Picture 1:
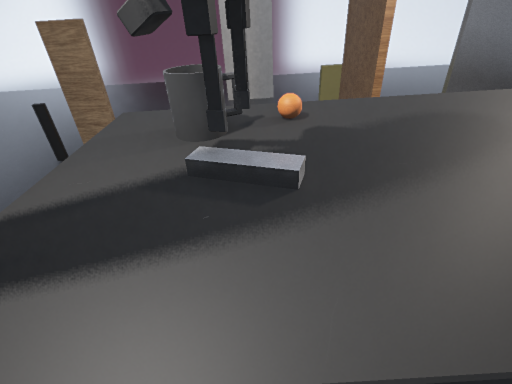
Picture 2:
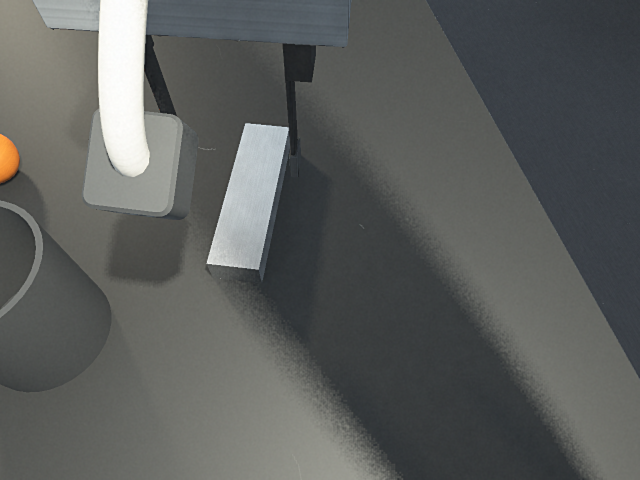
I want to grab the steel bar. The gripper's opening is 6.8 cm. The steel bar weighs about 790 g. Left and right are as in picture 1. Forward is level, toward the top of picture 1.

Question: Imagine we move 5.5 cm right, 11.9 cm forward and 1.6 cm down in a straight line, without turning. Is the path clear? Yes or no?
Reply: Yes
